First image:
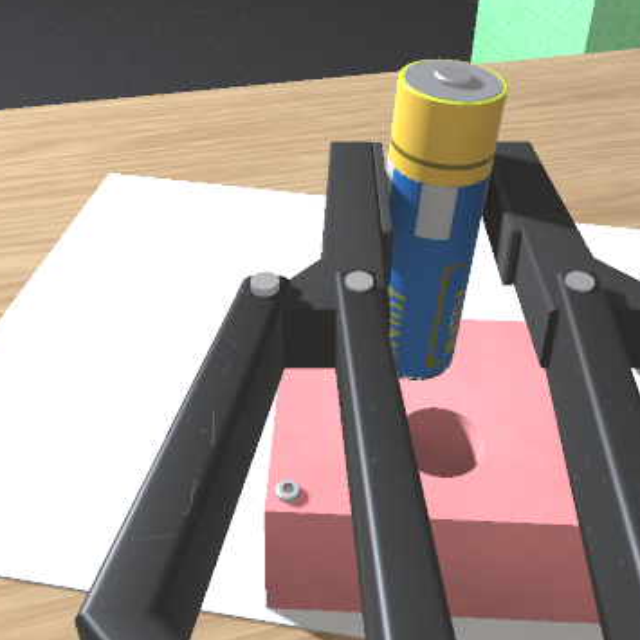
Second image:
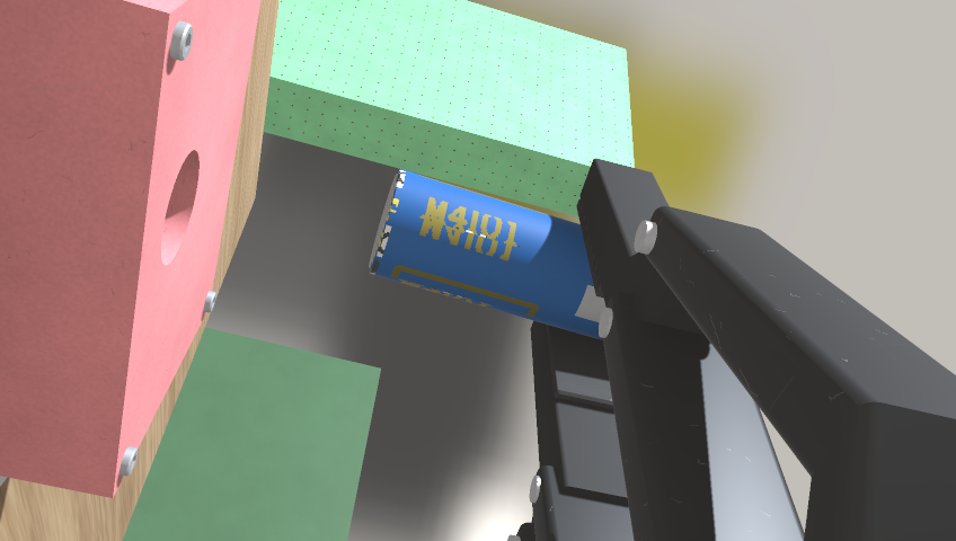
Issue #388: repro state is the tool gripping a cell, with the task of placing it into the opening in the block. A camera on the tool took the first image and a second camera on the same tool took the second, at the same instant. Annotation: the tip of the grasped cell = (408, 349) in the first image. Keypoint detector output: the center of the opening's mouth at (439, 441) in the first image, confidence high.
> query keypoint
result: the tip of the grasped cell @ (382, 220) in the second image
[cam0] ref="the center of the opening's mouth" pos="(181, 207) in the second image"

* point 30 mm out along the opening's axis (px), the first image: (452, 358)
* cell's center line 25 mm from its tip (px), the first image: (422, 265)
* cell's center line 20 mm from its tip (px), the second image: (481, 249)
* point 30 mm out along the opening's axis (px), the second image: (329, 245)
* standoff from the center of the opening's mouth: 38.8 mm
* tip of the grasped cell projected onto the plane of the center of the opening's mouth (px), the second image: (178, 167)
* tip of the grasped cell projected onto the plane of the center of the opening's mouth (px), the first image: (396, 459)
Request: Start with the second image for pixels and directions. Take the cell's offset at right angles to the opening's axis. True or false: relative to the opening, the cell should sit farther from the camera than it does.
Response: True
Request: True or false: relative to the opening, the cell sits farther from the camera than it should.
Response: False
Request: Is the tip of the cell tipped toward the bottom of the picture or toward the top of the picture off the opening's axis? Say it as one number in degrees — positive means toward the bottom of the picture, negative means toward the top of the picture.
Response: -1.9
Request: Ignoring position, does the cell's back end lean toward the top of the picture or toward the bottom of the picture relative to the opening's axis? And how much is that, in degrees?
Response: 1.9 degrees down
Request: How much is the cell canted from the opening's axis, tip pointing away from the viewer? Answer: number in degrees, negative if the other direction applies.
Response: -1.1
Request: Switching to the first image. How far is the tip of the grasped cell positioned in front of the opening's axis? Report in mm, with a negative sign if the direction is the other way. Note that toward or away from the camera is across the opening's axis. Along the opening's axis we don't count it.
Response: 8.7
